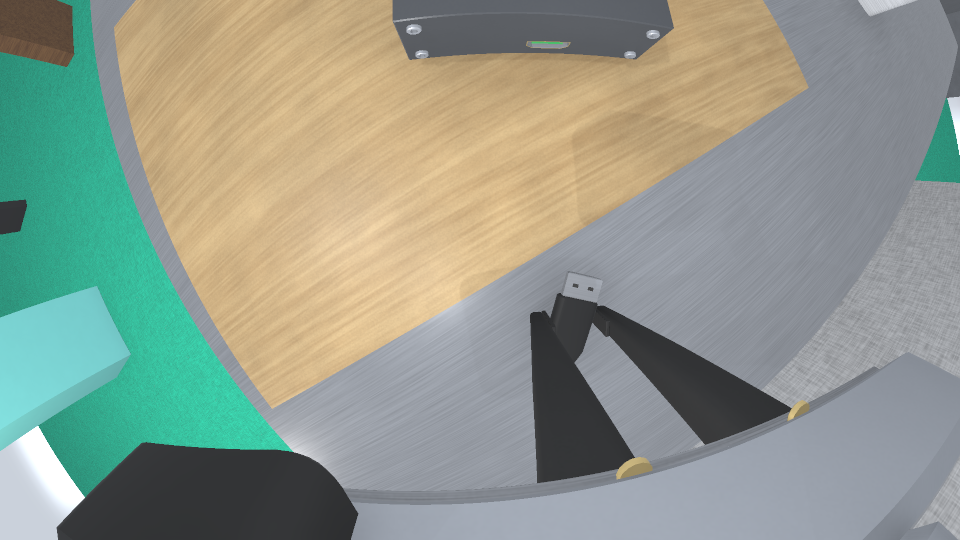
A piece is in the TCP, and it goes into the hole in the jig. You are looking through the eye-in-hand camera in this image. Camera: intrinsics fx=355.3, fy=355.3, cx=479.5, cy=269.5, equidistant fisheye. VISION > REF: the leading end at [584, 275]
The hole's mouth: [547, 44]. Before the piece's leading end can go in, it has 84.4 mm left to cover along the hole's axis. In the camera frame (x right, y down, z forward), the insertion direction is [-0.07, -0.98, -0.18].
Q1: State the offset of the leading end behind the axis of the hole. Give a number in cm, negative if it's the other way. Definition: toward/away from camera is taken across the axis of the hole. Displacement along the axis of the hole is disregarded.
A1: 1.03
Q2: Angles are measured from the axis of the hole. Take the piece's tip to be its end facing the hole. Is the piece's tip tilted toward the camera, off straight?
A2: No.
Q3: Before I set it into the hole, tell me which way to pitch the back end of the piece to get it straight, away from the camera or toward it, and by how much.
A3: Away from the camera by 5°
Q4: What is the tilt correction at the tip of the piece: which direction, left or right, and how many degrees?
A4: Left, 16°
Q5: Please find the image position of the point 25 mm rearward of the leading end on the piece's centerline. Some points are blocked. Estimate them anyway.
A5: [566, 337]
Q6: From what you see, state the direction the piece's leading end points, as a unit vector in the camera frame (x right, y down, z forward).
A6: [0.22, -0.96, -0.17]
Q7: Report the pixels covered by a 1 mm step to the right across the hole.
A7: 2.8
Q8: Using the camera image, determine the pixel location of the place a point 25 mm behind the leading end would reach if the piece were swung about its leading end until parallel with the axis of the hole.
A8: [583, 337]
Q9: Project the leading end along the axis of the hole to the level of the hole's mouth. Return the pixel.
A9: [568, 54]
